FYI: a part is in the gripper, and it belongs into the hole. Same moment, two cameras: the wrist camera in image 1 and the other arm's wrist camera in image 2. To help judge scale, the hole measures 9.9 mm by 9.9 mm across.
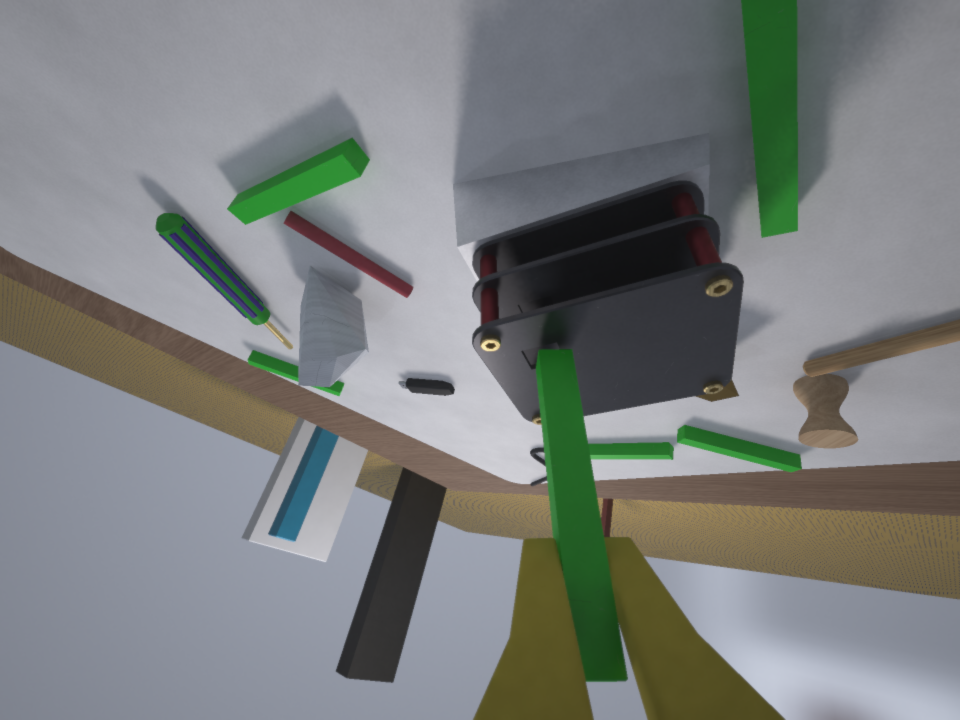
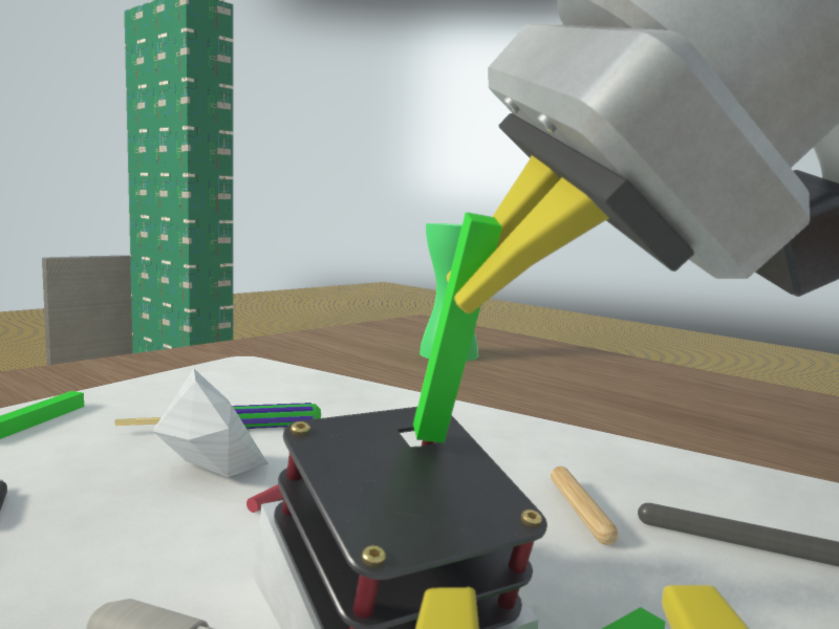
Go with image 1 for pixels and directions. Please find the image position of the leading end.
(553,358)

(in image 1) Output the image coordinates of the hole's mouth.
(543,356)

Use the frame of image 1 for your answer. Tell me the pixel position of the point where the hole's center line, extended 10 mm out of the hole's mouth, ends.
(547,388)

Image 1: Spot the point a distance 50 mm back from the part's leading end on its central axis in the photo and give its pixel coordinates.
(580,561)

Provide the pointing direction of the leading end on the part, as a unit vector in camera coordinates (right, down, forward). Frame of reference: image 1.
[-0.01, -0.80, 0.60]

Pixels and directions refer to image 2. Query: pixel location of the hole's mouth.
(417,436)

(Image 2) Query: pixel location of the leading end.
(428,433)

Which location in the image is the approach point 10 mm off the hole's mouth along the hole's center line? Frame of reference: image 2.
(423,408)

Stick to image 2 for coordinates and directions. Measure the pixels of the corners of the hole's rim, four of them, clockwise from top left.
(396,429), (424,425), (439,443), (411,447)

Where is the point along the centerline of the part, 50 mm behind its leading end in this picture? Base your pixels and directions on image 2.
(466,284)

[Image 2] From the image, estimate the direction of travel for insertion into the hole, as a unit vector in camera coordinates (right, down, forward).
[-0.17, 0.91, 0.39]

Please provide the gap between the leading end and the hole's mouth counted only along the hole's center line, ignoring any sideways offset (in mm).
2.5 mm

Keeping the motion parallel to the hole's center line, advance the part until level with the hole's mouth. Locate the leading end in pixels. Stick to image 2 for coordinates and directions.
(426,440)

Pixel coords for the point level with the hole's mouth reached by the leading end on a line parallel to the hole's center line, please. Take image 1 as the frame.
(552,350)

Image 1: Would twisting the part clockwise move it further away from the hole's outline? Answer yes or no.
Yes

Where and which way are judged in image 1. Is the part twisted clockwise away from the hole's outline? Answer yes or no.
Yes

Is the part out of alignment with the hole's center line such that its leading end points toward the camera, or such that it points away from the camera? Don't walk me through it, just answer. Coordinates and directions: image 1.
away

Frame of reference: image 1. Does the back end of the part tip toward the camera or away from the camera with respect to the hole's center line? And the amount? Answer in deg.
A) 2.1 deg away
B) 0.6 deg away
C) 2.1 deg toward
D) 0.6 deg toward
C

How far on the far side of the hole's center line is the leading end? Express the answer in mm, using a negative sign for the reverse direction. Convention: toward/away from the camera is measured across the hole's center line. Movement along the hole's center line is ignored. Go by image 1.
-2.2

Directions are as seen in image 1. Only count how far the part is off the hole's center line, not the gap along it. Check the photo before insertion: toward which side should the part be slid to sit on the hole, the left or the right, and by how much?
The left, 2.5 mm

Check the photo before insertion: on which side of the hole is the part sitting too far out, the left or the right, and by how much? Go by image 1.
The right, 2.5 mm
